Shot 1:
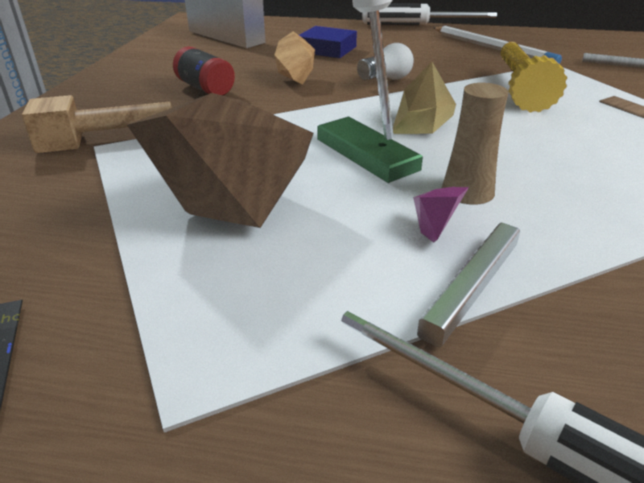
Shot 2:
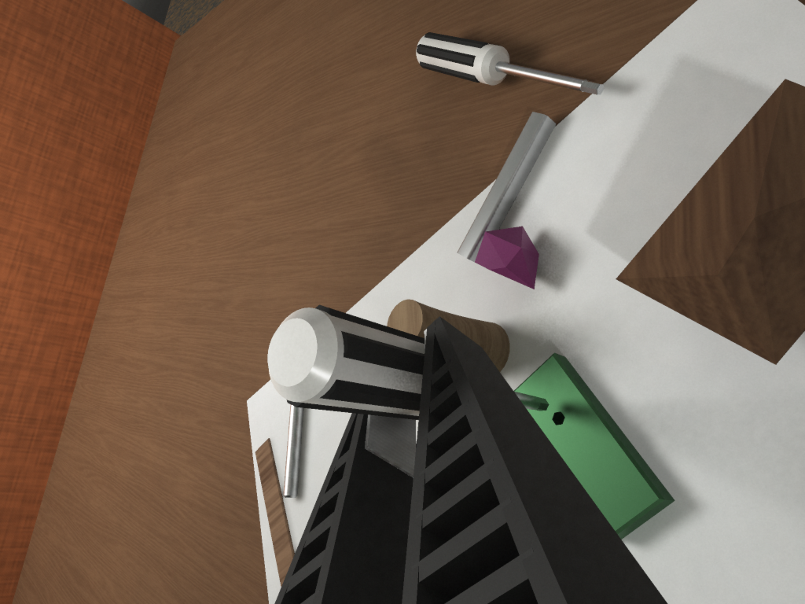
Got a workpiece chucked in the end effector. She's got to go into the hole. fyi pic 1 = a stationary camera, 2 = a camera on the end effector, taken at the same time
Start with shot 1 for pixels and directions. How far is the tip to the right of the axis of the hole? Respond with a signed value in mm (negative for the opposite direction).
4
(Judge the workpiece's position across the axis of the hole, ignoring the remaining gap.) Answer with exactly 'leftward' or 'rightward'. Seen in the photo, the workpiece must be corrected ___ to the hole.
leftward
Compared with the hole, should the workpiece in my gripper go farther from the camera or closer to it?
It should go farther from the camera.
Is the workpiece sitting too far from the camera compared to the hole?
No
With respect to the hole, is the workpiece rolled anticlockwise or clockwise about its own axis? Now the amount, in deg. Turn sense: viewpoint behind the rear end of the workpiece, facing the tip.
4° clockwise
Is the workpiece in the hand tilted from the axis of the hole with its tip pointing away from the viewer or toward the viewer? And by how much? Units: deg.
3° toward
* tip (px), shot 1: [389, 138]
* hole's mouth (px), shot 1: [382, 144]
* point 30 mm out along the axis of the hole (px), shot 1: [385, 97]
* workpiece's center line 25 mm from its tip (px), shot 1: [384, 97]
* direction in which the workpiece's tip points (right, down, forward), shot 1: [0.18, 0.84, 0.52]
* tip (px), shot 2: [543, 404]
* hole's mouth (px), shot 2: [558, 418]
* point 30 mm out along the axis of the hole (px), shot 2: [518, 408]
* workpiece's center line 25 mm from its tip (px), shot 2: [518, 399]
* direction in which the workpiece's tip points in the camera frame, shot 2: [0.56, 0.22, 0.80]
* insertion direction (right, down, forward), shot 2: [0.69, 0.26, 0.67]
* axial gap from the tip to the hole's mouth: 6 mm
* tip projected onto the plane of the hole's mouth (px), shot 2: [551, 407]
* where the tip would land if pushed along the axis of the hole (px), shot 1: [388, 148]
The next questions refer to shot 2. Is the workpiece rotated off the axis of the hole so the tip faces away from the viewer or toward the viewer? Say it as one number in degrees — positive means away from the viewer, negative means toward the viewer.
11
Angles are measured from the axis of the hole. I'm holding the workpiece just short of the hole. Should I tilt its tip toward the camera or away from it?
Toward the camera.
